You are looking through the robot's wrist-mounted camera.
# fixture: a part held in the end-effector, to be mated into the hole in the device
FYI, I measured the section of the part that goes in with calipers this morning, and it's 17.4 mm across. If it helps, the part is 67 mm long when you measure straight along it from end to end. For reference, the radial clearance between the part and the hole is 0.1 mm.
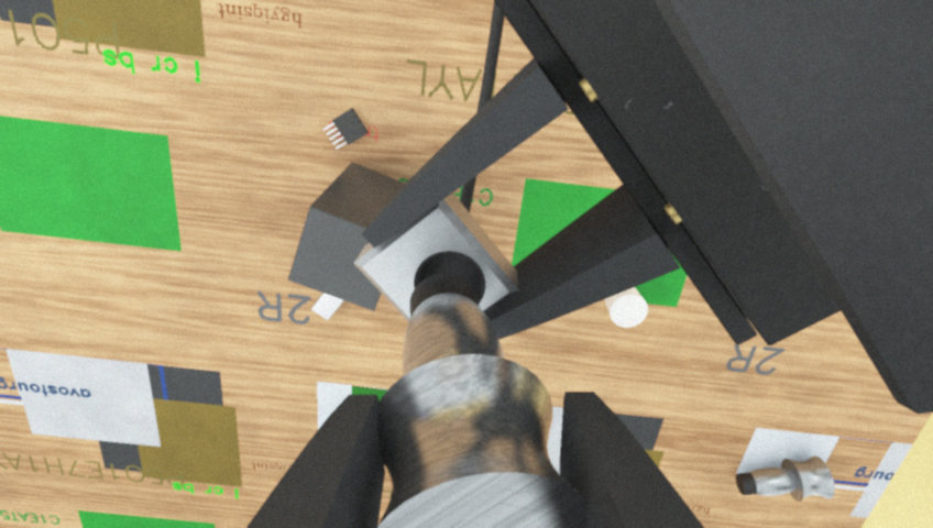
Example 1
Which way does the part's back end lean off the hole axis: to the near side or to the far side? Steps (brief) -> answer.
Tip at (443, 301)
50 mm back along its center line: (468, 457)
If it were straight, that would be at (418, 431)
The difference has a component of 21.8 px to the far side
At about 4.65 px/mm, that's 21.8 / 4.65 = 4.7 mm
Its back end leans asin(4.7 / 50) = 5° that way, so its tip points to the near side
Final answer: Far side
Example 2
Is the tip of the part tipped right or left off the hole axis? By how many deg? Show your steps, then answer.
Tip at (443, 301)
50 mm back along its center line: (468, 457)
If it were straight, that would be at (418, 431)
The difference has a component of 54.9 px right
At about 5.83 px/mm, that's 54.9 / 5.83 = 9.4 mm
Its back end leans asin(9.4 / 50) = 11° that way, so its tip points left
Final answer: Left, 11°
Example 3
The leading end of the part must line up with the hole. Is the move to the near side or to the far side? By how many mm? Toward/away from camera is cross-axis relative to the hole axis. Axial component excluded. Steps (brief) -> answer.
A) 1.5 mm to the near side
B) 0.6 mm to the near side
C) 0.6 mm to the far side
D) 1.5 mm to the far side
Tip at (443, 301), hole at (449, 284)
Gap along the axis ≈ 7.5 mm
Pushed straight in, it lands at (445, 288)
Its miss has a component of 4.9 px to the far side
Scale that way ≈ 3.35 px/mm
Offset = 4.9 / 3.35 = 1.5 mm
Final answer: A
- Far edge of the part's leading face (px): (438, 327)
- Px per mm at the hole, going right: 3.7
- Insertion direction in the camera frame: [0.04, -0.37, 0.93]
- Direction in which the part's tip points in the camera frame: [-0.13, -0.48, 0.87]
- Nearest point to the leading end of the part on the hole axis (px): (447, 296)
